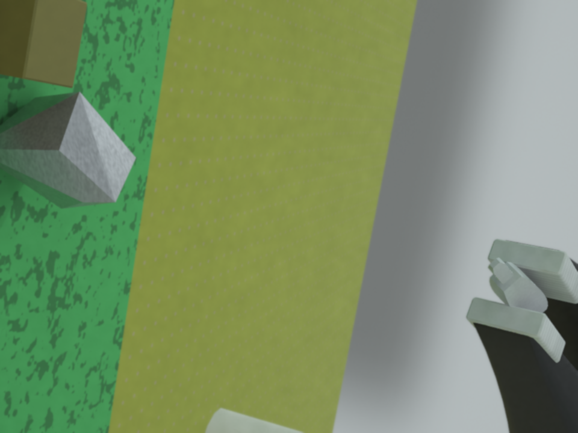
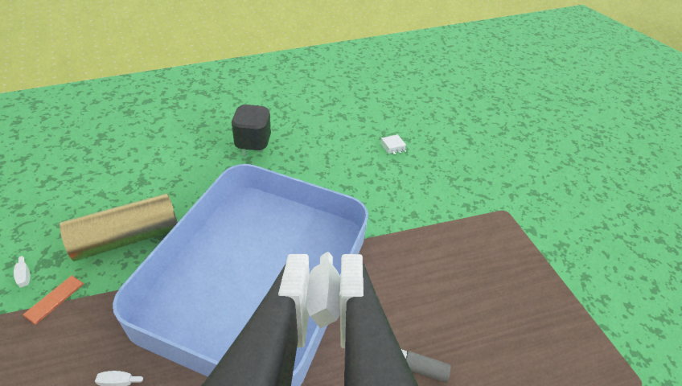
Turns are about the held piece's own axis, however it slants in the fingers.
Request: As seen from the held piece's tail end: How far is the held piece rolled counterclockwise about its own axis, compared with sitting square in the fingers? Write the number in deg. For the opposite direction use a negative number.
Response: 31
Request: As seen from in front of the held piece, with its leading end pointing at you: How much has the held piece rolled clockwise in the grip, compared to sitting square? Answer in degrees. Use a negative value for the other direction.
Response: 31
